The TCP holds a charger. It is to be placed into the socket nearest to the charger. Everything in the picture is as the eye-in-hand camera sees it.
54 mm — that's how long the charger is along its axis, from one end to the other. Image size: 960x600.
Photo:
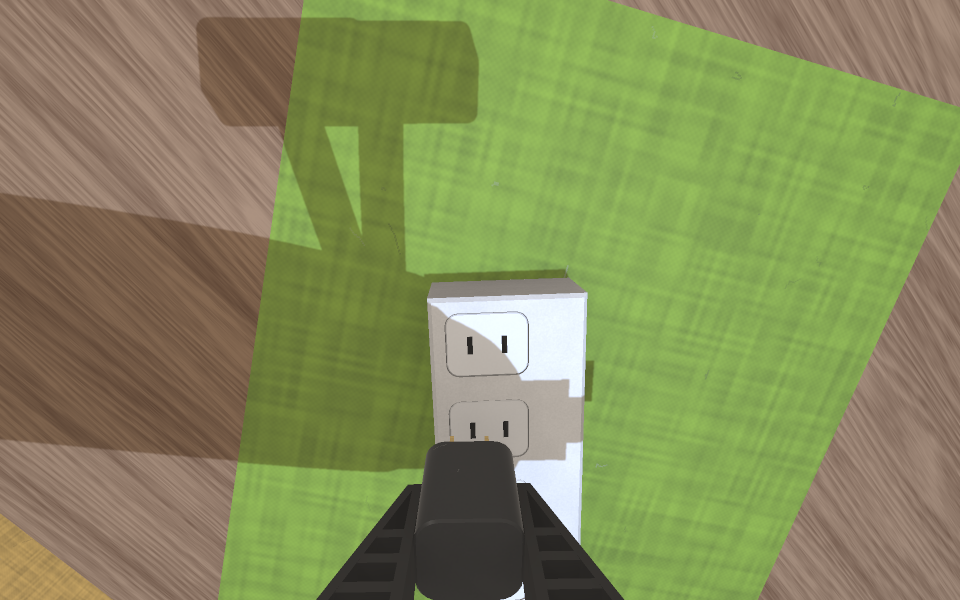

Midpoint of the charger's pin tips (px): (469, 442)
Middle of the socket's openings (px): (489, 429)
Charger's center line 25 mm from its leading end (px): (469, 488)
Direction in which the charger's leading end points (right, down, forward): [-0.02, -0.28, 0.96]
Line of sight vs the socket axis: 30°
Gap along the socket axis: 6.1 mm
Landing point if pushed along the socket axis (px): (469, 434)
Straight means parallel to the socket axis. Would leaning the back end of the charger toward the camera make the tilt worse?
No
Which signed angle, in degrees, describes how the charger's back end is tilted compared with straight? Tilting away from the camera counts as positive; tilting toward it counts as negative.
+3°
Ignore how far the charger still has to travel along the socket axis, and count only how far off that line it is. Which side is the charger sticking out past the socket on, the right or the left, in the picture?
left
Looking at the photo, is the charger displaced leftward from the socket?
Yes
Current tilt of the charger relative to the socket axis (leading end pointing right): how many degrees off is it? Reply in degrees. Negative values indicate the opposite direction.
1
